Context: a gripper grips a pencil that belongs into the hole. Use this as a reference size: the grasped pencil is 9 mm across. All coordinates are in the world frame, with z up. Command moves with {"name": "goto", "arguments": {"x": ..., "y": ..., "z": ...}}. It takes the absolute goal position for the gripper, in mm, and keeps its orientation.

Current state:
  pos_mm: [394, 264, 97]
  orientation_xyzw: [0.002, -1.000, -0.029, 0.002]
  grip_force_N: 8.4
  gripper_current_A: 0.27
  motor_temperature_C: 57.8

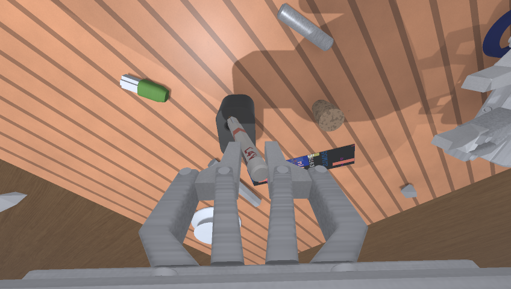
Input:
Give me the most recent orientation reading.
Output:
[0.002, -1.000, -0.029, 0.002]

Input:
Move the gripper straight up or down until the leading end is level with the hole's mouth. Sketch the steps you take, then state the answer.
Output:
Now at [394, 264, 97]
Move by [0, 0, -1]
x: 394 + 0 = 394
y: 264 + 0 = 264
z: 97 - 1 = 96
=> {"name": "goto", "arguments": {"x": 394, "y": 264, "z": 96}}
